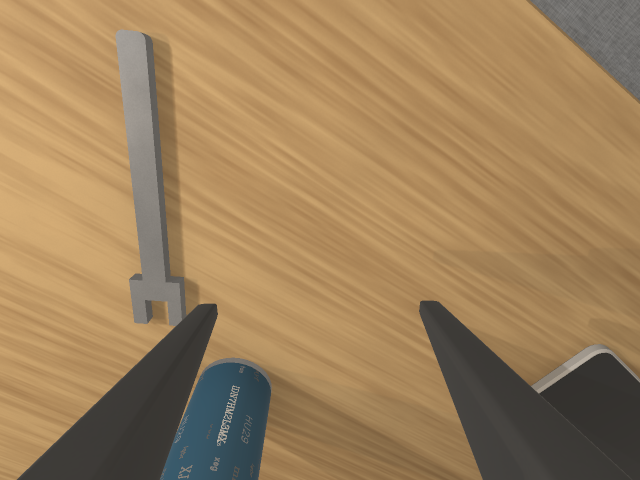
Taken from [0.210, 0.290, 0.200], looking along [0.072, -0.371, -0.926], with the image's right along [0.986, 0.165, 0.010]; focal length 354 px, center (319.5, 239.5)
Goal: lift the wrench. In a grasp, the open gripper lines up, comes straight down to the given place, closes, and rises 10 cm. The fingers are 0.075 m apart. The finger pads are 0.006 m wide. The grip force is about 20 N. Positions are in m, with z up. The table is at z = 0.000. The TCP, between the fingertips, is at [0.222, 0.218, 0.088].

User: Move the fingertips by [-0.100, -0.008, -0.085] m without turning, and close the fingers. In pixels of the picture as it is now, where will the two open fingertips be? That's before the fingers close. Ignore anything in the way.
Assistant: [81, 216] and [210, 214]

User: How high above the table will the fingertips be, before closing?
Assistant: 0.003 m

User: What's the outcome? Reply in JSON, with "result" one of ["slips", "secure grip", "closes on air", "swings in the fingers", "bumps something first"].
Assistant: {"result": "secure grip"}

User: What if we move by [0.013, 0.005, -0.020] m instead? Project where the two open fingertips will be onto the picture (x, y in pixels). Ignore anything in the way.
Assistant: [261, 276] and [439, 273]

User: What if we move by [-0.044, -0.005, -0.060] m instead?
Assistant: [162, 242] and [305, 240]

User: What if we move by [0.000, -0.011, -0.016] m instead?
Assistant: [225, 310] and [402, 308]

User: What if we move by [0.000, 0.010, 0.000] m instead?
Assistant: [219, 285] and [427, 282]

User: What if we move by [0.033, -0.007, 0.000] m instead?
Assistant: [303, 336] and [498, 333]

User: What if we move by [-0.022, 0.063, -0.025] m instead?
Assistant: [182, 118] and [387, 116]

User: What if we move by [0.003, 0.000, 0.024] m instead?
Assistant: [206, 353] and [448, 349]
